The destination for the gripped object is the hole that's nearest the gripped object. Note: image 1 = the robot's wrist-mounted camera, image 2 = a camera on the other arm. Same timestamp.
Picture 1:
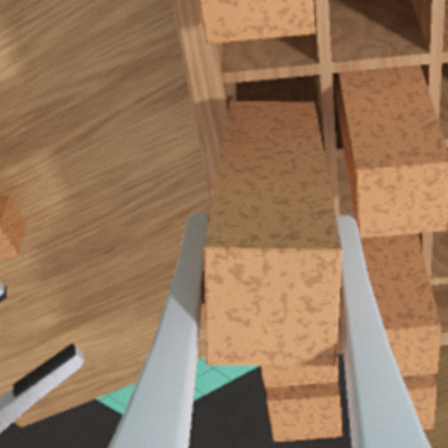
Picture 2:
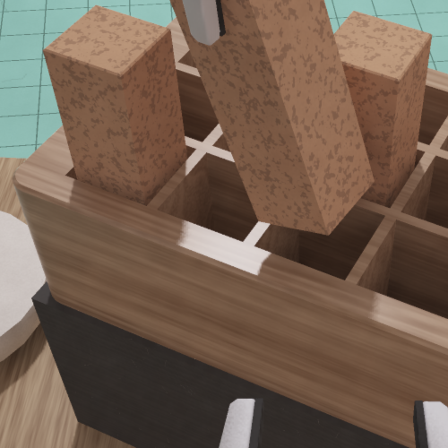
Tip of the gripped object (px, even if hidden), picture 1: (271, 141)
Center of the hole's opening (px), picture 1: (275, 118)
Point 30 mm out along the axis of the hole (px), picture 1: (279, 190)
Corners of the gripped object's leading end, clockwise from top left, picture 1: (231, 102), (312, 103), (309, 178), (231, 177)
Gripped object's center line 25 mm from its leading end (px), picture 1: (271, 175)
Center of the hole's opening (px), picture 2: (320, 230)
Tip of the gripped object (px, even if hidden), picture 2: (316, 202)
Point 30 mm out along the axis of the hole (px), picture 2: (323, 138)
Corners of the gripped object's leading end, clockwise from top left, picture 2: (306, 173), (372, 183), (328, 235), (261, 222)
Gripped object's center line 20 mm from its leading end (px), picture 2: (293, 133)
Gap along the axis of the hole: 11 mm
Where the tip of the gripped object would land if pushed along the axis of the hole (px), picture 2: (316, 233)
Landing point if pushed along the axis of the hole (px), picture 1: (270, 116)
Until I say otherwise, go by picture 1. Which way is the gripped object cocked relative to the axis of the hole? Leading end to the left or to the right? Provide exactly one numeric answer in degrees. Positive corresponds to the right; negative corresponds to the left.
1
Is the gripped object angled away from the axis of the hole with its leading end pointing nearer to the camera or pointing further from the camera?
Further
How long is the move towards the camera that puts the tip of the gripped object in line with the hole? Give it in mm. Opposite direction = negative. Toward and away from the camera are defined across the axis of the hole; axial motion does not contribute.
-1
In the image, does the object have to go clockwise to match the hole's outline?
No.
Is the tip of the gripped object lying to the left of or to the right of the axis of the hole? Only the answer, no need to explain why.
Left
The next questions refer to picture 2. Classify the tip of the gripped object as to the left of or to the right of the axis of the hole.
Left
